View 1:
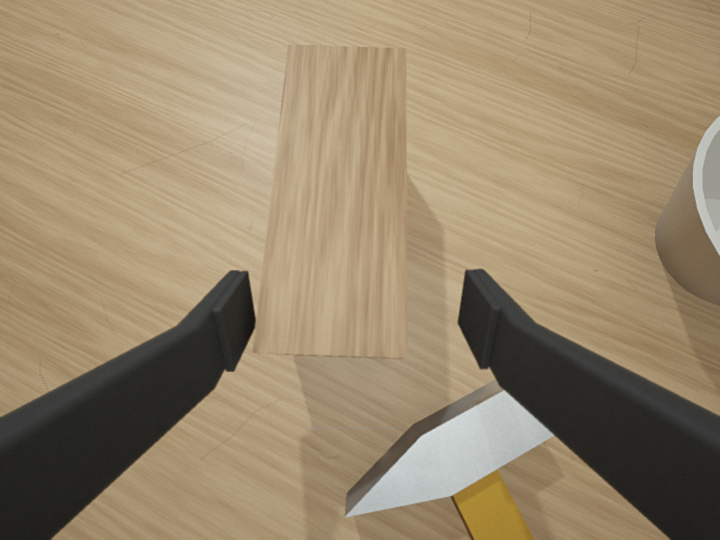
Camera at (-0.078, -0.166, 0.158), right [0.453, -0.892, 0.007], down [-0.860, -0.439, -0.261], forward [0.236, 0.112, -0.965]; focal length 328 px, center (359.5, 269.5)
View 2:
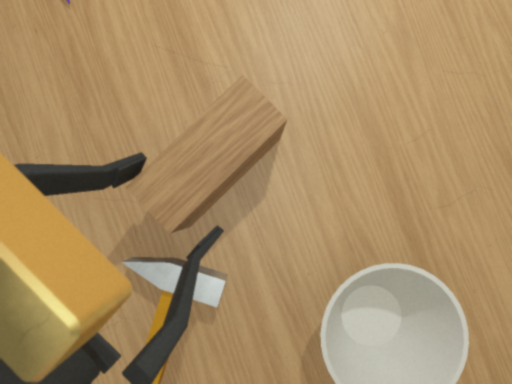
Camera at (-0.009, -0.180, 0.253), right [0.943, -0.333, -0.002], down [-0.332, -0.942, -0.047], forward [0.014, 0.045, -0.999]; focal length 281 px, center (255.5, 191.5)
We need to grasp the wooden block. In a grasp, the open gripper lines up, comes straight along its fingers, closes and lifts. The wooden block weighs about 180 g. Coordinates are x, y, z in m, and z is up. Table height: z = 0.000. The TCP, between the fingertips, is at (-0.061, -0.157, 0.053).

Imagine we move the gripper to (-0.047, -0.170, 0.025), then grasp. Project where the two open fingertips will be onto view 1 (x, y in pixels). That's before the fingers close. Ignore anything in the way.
(317, 294) and (481, 293)

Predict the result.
A finger hits the wooden block on the way in.

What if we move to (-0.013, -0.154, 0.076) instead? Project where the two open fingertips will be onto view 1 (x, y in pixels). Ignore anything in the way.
(306, 133) and (536, 133)

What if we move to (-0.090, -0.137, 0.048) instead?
(157, 353) and (364, 352)
